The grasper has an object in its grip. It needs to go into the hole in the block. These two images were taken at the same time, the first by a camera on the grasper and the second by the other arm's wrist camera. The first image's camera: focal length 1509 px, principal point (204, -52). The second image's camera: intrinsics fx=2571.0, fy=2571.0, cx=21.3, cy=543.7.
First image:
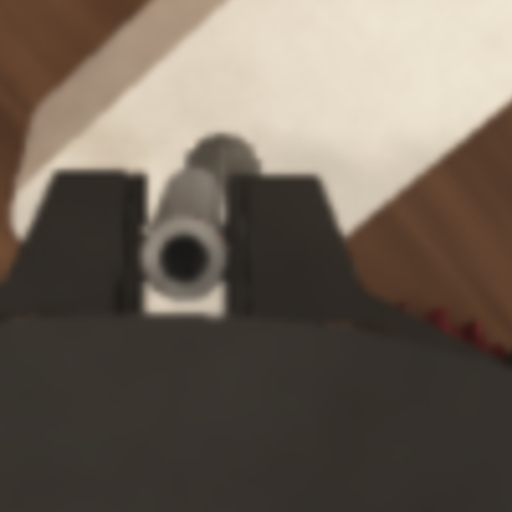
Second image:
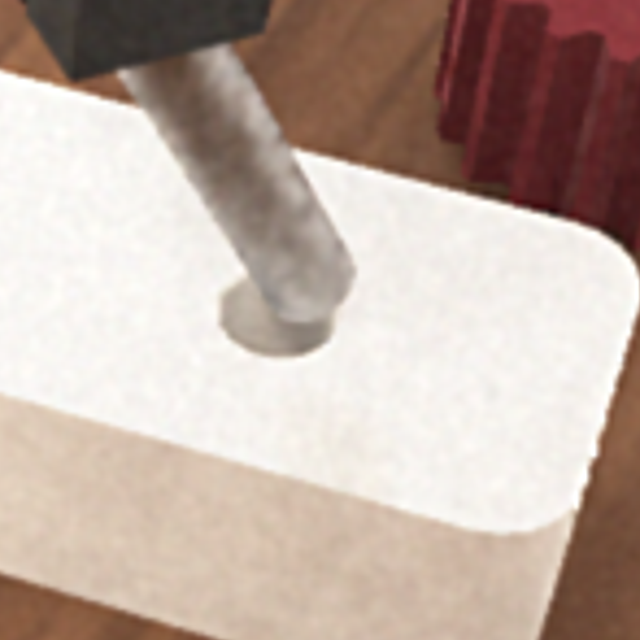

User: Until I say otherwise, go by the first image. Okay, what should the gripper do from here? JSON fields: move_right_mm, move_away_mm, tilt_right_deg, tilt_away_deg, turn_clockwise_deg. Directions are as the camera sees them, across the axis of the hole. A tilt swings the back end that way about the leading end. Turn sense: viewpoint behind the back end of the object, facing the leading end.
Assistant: {"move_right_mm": 3.0, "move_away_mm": 0.0, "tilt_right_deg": 0, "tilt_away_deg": 28, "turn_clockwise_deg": 0}
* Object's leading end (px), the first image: (191, 197)
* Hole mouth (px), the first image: (221, 167)
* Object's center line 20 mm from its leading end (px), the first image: (188, 217)
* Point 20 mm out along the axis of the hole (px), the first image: (222, 282)
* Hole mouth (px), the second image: (278, 312)
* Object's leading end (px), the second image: (310, 280)
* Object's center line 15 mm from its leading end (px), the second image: (228, 147)
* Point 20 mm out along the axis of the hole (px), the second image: (312, 70)
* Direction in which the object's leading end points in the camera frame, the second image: [0.40, 0.42, 0.81]
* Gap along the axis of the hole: 6 mm
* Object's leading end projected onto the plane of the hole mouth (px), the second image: (300, 343)
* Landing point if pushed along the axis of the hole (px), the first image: (192, 167)

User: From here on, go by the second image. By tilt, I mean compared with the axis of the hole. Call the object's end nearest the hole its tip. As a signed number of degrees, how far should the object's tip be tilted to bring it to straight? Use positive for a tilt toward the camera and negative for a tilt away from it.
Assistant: +16°

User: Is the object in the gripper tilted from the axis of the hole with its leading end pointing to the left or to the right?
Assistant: Right

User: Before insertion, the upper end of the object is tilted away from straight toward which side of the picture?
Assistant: Left
